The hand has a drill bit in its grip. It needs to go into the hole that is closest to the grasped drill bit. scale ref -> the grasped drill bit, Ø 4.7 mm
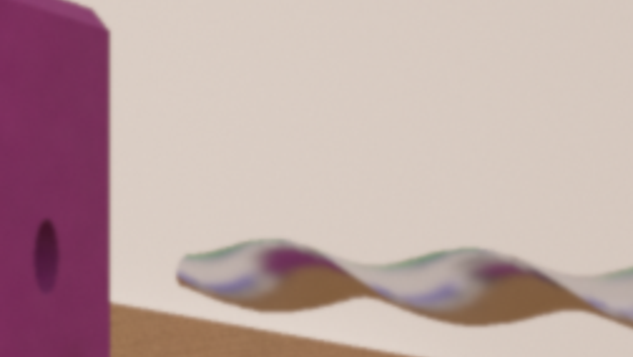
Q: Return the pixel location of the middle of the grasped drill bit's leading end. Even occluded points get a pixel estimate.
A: (186, 270)
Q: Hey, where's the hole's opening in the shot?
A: (46, 257)
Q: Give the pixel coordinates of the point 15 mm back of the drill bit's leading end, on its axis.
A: (430, 284)
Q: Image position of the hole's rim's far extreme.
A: (58, 257)
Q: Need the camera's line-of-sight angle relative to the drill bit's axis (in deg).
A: 74.4°
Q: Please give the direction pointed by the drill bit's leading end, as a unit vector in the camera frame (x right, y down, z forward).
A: [-0.89, -0.04, 0.45]
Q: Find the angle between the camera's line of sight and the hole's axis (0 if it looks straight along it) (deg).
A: 71.5°
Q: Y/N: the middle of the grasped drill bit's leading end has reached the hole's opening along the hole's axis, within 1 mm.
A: no
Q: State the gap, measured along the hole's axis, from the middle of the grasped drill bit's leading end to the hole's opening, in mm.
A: 9.1 mm
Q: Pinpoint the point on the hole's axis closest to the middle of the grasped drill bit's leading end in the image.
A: (183, 259)
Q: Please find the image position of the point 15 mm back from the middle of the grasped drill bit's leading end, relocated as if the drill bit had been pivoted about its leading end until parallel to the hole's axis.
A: (432, 274)
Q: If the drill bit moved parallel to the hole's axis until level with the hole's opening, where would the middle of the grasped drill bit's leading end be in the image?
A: (50, 268)
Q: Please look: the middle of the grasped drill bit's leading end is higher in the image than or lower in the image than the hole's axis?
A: lower
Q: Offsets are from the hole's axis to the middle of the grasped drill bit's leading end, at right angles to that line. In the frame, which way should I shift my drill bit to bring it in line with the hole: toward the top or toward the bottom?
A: top
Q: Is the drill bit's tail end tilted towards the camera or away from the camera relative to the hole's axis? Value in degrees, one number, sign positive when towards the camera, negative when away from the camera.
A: 1.7
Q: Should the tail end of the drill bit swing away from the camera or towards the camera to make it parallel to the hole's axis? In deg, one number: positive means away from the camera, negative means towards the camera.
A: 1.7
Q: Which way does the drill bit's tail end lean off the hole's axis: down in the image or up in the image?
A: down
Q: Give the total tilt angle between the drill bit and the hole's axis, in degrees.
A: 2.9°
